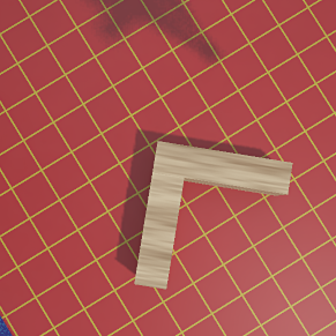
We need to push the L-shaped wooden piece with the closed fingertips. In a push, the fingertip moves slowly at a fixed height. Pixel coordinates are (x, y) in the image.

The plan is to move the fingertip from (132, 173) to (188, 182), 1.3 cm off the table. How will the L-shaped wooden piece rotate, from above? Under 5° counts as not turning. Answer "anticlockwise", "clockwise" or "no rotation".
clockwise
